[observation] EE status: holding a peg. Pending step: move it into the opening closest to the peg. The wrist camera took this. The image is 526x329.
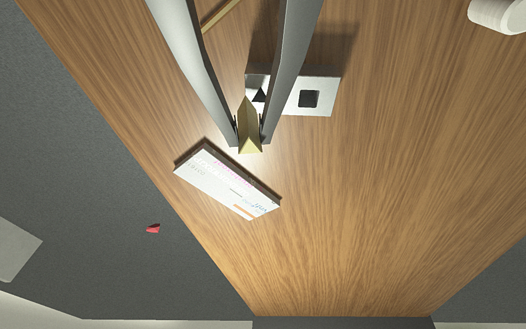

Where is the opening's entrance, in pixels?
(260, 97)
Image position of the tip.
(246, 104)
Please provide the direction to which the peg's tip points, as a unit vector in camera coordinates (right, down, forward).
[-0.10, -0.68, 0.72]
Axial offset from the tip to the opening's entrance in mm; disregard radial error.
12.2 mm
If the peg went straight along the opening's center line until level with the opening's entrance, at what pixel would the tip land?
(247, 98)
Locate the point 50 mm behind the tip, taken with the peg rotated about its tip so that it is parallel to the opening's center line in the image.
(240, 135)
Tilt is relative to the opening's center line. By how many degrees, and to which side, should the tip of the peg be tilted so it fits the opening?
8° to the right
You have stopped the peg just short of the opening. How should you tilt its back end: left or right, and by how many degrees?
Left, 8°
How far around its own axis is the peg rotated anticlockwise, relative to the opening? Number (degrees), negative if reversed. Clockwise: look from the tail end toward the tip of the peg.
3
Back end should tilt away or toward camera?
away
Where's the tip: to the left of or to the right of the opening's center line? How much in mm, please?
Left, 12.7 mm
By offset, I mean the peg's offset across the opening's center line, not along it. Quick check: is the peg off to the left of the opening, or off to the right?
It's off to the left.
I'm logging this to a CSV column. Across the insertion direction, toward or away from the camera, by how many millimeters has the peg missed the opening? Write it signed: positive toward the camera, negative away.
-4.2
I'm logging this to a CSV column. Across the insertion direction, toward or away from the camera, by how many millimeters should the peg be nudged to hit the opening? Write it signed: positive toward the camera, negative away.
4.2
